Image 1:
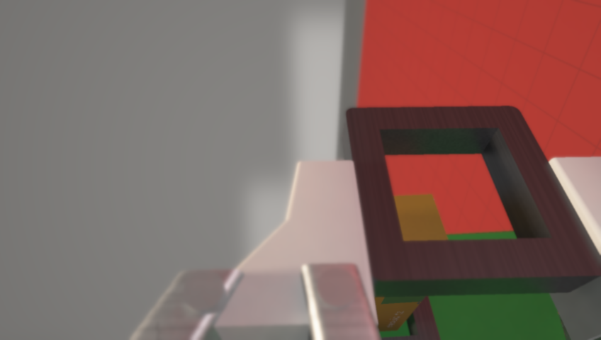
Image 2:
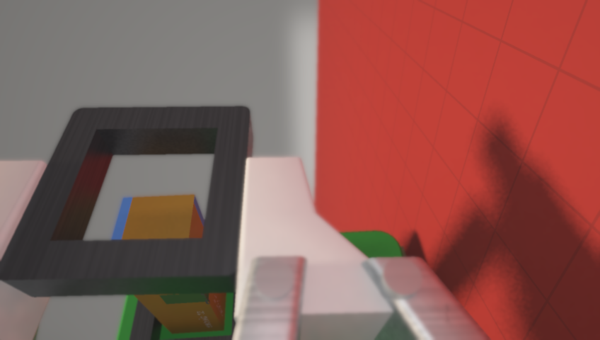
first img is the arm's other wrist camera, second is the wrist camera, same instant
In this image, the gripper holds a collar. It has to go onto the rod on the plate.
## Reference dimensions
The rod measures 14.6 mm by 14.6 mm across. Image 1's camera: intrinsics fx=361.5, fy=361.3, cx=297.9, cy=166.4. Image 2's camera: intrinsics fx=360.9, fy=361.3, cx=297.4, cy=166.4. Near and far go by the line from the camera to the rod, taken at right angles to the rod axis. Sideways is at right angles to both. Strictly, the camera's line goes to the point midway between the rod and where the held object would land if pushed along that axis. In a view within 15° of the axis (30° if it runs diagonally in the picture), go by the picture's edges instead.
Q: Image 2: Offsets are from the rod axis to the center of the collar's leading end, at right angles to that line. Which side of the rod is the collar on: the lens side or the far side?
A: the lens side
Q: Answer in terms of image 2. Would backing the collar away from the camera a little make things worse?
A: No
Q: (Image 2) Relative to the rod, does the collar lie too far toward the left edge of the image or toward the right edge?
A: It lies too far toward the right edge.
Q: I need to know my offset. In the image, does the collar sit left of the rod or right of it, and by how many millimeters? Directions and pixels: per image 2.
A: Right of it, 3 mm
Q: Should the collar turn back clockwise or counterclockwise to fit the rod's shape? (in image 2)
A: counterclockwise
